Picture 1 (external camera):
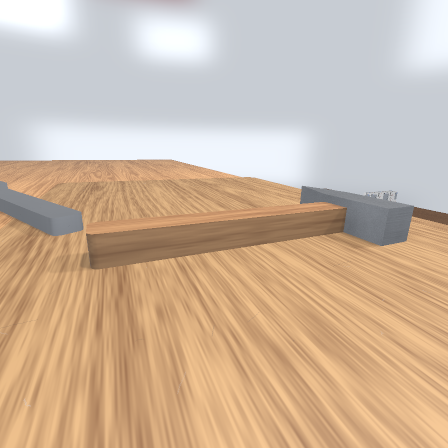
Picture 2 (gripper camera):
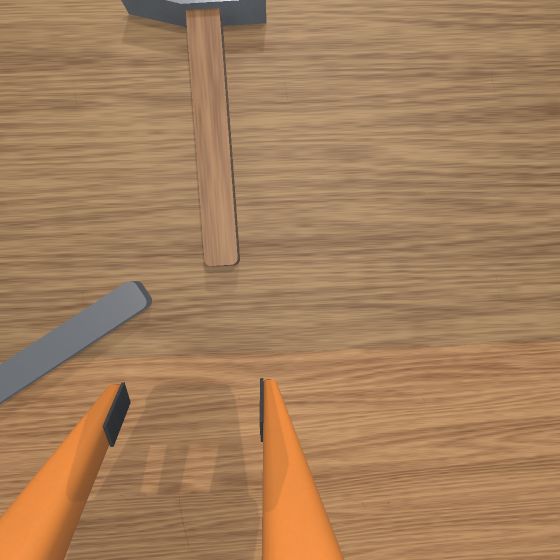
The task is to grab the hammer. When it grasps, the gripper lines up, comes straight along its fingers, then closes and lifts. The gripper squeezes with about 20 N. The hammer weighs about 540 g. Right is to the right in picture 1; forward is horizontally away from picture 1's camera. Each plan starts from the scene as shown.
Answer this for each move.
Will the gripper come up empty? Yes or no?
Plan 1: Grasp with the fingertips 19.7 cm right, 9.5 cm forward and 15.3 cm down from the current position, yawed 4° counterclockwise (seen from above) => No
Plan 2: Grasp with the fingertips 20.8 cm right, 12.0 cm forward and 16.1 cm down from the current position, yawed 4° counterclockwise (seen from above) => Yes
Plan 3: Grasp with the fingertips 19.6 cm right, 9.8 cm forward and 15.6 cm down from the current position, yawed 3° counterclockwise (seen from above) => No
